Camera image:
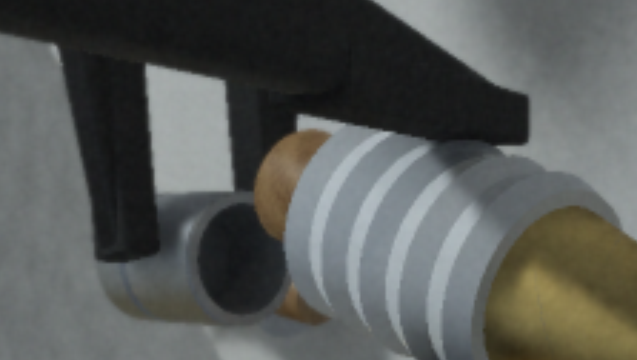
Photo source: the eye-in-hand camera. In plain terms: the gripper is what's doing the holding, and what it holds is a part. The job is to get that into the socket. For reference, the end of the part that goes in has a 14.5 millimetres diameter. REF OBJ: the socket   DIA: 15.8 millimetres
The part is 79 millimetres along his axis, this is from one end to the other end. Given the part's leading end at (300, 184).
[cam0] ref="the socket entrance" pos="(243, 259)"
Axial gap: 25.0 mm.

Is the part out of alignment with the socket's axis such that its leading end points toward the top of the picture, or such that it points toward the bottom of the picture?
Up
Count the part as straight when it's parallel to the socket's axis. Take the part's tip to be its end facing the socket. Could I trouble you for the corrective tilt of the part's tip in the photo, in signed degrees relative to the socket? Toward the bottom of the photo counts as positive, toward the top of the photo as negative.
+17°
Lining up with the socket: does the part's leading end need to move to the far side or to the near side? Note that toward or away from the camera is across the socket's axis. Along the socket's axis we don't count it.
Far side
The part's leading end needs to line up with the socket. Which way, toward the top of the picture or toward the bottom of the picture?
Down
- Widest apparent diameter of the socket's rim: 112 px
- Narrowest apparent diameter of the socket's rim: 89 px
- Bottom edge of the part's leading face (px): (290, 238)
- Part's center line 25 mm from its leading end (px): (437, 246)
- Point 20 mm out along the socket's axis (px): (338, 261)
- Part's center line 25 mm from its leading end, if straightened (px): (446, 180)
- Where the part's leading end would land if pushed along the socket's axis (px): (180, 188)
